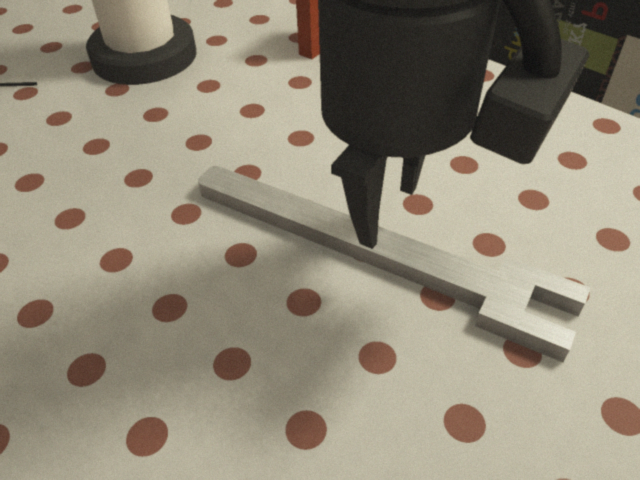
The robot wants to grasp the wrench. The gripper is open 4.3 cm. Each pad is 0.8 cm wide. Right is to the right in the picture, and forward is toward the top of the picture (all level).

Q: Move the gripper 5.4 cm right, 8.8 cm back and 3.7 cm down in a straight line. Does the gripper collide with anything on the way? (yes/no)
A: yes
